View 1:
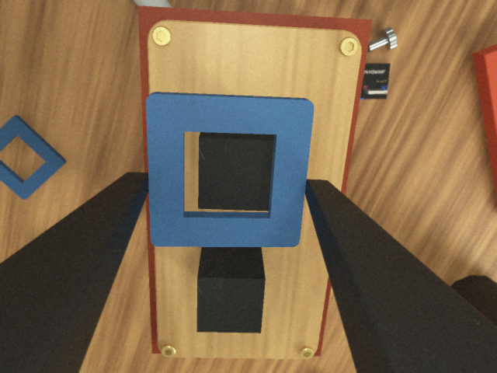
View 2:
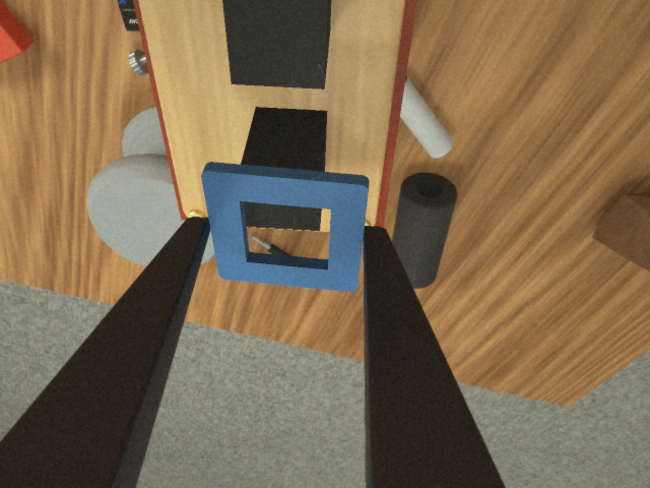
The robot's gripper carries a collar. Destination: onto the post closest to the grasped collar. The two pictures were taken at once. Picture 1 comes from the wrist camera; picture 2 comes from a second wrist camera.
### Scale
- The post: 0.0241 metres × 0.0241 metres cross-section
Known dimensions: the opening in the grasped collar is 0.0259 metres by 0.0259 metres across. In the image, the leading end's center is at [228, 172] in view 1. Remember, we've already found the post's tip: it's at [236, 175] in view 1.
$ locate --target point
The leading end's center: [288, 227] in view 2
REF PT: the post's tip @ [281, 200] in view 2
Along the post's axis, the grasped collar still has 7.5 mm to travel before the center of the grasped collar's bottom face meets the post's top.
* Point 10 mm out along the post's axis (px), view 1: [236, 187]
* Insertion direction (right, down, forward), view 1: [-0.04, -0.37, 0.93]
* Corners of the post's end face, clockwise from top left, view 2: [239, 167], [321, 171], [320, 231], [245, 226]
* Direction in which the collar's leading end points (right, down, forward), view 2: [0.10, -0.72, 0.69]
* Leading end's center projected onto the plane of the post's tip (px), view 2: [290, 210]
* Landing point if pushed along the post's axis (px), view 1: [228, 164]
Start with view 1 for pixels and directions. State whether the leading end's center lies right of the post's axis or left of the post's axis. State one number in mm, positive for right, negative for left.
-2.5
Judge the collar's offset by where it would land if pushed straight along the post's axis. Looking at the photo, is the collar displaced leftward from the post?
Yes
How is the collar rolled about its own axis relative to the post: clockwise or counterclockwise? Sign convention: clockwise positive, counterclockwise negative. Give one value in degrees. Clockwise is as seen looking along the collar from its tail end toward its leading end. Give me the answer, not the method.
0.0
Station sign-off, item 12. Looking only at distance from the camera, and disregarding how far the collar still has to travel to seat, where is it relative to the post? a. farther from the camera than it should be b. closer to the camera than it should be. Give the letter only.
b
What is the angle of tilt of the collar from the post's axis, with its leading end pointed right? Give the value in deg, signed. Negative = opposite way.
-3.0
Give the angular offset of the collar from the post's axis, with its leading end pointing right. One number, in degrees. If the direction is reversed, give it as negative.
-3.0
